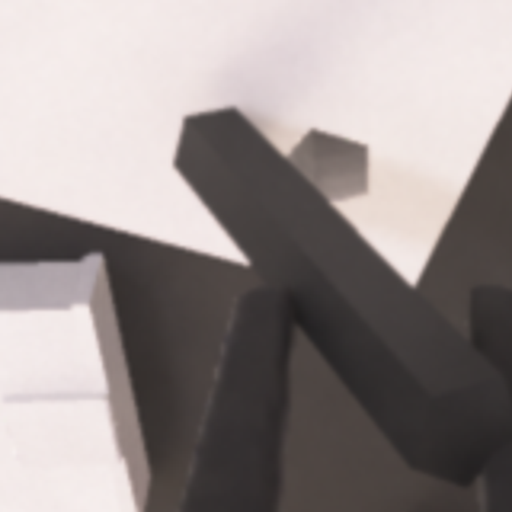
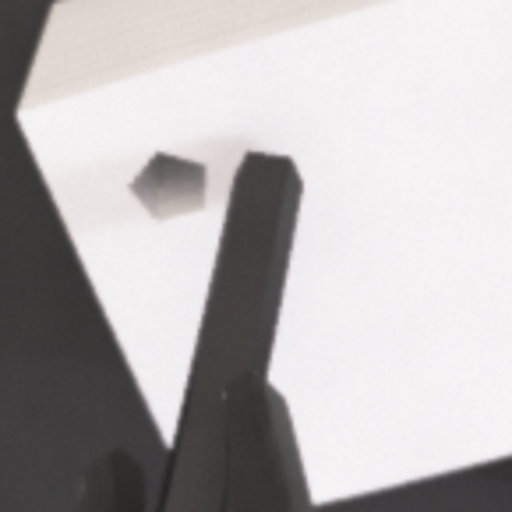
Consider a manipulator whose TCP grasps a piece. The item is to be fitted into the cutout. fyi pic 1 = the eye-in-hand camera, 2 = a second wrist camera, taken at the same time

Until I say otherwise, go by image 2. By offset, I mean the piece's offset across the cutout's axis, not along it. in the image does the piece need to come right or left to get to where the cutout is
left
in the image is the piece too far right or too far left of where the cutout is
too far right
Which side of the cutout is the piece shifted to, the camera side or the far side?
The camera side, 2.2 mm.
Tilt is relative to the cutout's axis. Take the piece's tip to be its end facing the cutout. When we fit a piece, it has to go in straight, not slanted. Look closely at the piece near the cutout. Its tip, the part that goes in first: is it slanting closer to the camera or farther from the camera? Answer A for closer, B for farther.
A
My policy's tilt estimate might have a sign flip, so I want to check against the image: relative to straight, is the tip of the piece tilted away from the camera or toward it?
The tip is tilted toward the camera.
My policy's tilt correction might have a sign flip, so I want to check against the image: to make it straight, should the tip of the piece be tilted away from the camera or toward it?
The tip should be tilted away from the camera.
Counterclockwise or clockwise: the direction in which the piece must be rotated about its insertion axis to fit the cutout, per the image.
clockwise
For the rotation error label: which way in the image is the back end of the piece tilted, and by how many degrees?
Left, 14°
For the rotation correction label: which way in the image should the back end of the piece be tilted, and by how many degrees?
Right, 14°
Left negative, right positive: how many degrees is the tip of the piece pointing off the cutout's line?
14°
